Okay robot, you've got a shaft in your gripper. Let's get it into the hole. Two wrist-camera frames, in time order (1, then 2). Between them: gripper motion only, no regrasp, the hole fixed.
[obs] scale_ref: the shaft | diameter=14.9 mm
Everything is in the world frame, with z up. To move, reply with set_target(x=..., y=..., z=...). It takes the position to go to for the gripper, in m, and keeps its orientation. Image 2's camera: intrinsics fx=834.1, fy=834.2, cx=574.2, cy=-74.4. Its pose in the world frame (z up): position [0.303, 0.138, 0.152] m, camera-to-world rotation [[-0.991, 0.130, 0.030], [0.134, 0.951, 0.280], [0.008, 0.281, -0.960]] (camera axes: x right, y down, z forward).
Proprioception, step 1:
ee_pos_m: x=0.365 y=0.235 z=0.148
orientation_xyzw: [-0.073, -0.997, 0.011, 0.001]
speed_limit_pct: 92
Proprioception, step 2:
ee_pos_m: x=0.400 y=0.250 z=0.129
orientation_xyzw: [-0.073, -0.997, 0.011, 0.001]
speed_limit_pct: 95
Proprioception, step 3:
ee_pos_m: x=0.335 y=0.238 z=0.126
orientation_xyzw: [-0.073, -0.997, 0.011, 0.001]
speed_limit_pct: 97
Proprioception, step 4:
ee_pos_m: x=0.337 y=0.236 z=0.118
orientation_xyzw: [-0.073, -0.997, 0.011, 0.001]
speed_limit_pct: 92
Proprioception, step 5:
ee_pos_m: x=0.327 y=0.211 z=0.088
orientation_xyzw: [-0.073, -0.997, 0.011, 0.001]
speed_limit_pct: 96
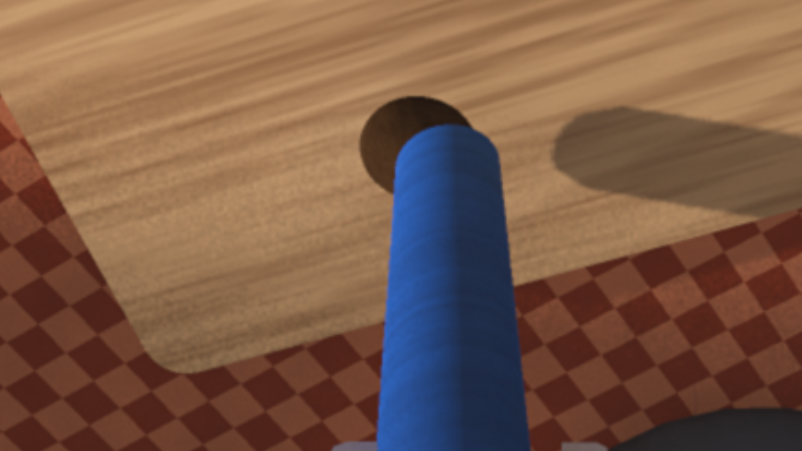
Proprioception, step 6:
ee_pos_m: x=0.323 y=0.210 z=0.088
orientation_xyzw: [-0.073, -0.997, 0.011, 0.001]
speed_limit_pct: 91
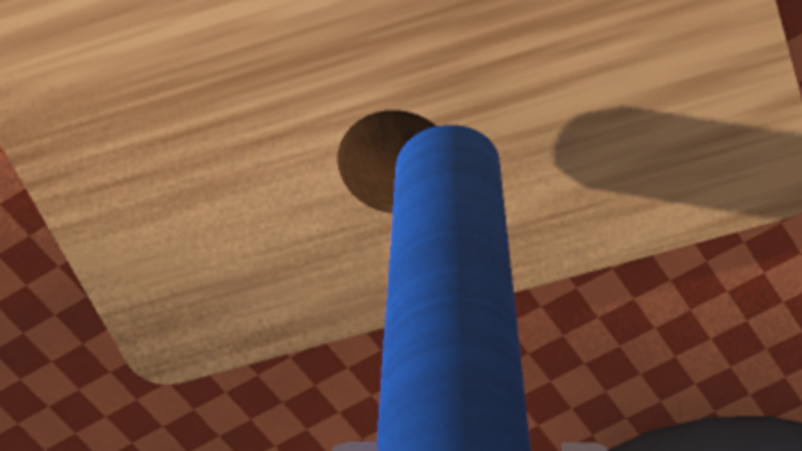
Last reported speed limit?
91%
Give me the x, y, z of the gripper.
x=0.323 y=0.210 z=0.088
